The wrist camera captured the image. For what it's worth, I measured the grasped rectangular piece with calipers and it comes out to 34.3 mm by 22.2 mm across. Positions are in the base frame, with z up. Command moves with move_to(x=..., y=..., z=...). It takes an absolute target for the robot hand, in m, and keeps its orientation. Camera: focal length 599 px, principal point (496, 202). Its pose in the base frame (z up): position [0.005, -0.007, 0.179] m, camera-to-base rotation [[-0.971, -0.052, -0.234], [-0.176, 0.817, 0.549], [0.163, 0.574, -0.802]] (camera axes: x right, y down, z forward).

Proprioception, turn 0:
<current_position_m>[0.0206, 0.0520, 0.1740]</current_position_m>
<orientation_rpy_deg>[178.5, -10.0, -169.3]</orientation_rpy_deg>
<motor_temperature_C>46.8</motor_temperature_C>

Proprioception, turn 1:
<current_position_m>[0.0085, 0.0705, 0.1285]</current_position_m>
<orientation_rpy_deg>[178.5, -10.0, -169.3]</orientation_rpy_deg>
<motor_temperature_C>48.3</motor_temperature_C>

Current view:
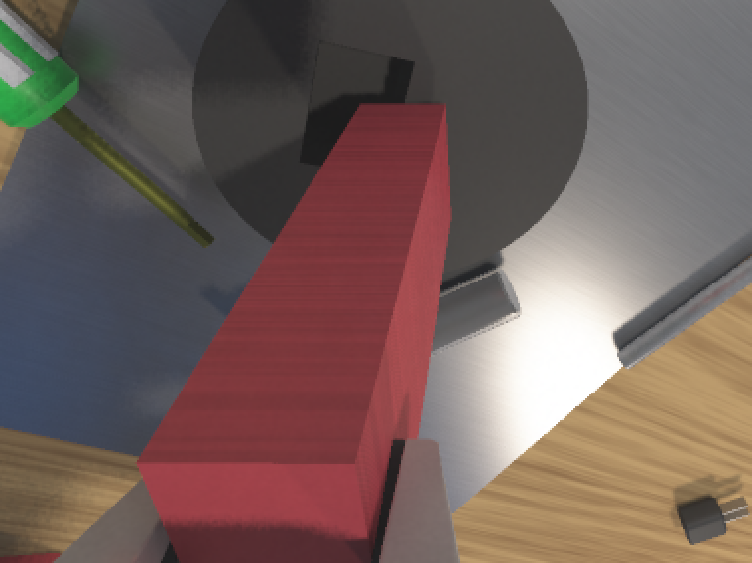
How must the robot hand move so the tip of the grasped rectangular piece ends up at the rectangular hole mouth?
move_to(x=0.0234, y=0.0589, z=0.1243)
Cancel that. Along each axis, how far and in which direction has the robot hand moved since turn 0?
[-0.0121, 0.0185, -0.0455]
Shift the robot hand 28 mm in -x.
move_to(x=-0.0195, y=0.0705, z=0.1285)
